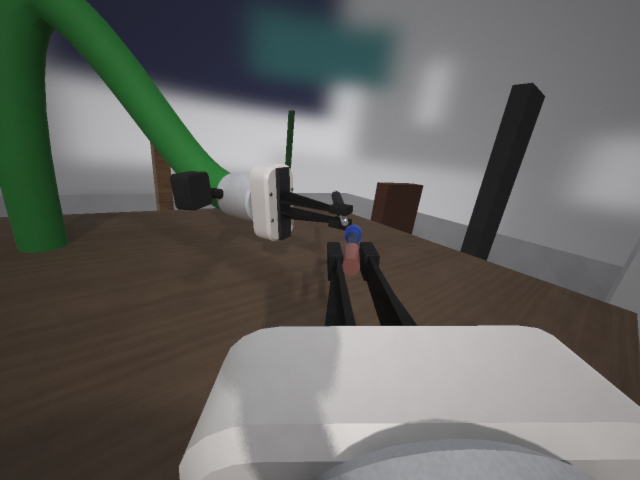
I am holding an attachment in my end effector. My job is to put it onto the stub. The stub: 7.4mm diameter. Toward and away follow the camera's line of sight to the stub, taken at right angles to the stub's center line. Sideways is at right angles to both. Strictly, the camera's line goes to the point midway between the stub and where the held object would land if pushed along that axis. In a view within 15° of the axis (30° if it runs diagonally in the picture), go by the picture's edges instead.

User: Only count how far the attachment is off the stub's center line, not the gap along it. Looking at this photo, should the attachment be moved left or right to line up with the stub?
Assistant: It should be moved left.
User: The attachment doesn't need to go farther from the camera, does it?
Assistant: No, it doesn't.
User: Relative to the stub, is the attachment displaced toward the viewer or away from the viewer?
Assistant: Away from the viewer
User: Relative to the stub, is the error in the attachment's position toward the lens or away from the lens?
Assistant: Away from the lens
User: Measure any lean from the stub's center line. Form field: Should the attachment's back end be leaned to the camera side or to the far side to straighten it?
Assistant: The back end should be leaned 9° to the far side.
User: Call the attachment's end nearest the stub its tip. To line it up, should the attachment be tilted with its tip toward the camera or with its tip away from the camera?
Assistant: Tilt it 9° with its tip toward the camera.
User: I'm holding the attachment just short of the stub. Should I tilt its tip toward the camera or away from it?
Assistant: Toward the camera.
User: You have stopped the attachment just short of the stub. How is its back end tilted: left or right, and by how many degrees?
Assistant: Left, 6°
